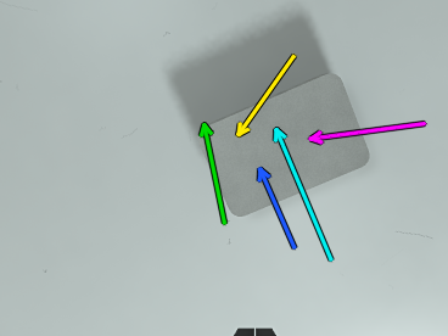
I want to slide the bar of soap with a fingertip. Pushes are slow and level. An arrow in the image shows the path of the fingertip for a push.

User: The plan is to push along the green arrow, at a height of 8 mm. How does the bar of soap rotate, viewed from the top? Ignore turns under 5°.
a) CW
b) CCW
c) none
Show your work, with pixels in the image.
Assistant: The push goes from (224, 222) to (204, 124).
In the image, it goes mostly up.
The center of mass is at (282, 144).
The push's line passes left of the center of mass.
Pushing up, left of the center of mass, turns it clockwise.
Answer: a
